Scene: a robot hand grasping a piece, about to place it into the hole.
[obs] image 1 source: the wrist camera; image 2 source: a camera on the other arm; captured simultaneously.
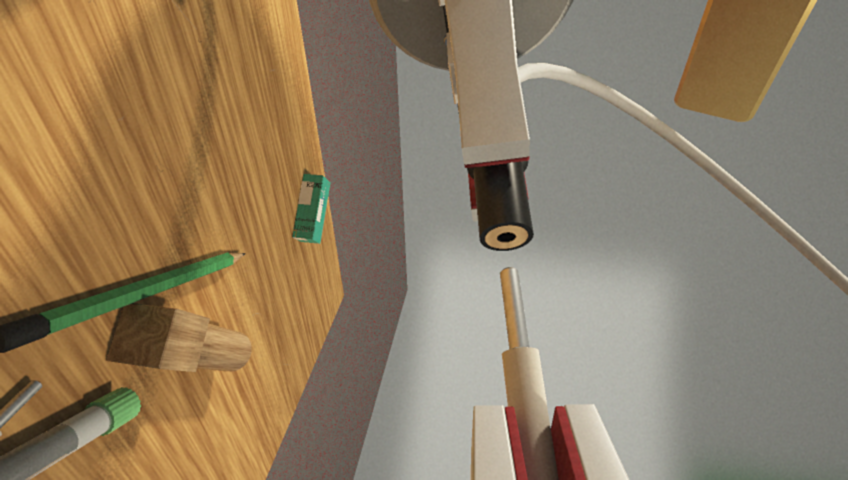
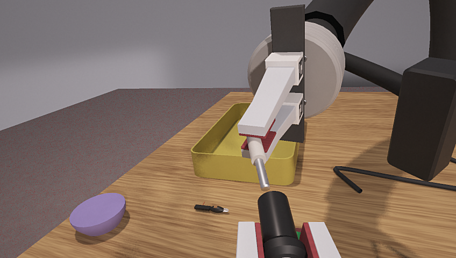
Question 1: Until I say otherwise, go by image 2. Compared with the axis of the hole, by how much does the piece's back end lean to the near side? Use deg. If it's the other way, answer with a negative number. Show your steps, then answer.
Leading end at [265, 189]
30 mm back along its center line: [255, 145]
If it were straight, that would be at [258, 146]
The difference has a component of 1.2 px to the near side
At about 1.59 px/mm, that's 1.2 / 1.59 = 0.8 mm
Its back end leans asin(0.8 / 30) = 2° that way, so its leading end points to the far side
Final answer: 2
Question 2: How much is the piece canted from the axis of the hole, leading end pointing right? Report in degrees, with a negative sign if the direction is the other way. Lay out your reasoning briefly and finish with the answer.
Leading end at [265, 189]
30 mm back along its center line: [255, 145]
If it were straight, that would be at [258, 146]
The difference has a component of 2.8 px left
At about 1.98 px/mm, that's 2.8 / 1.98 = 1.4 mm
Its back end leans asin(1.4 / 30) = 3° that way, so its leading end points right
Final answer: 3
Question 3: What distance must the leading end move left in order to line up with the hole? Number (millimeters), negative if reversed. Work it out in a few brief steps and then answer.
Leading end at [265, 189], hole at [272, 201]
Gap along the axis ≈ 7.1 mm
Pushed straight in, it lands at [268, 202]
Its miss has a component of 4.6 px left
Scale that way ≈ 2.6 px/mm
Offset = 4.6 / 2.6 = 1.8 mm
Final answer: -1.8
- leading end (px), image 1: [508, 269]
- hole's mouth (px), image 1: [506, 237]
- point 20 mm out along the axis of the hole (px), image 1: [517, 322]
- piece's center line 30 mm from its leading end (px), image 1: [528, 417]
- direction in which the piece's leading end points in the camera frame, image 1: [-0.04, -0.87, 0.49]
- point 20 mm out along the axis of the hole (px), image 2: [266, 167]
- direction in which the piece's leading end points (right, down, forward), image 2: [0.05, 0.54, -0.84]
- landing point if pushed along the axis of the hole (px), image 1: [505, 241]
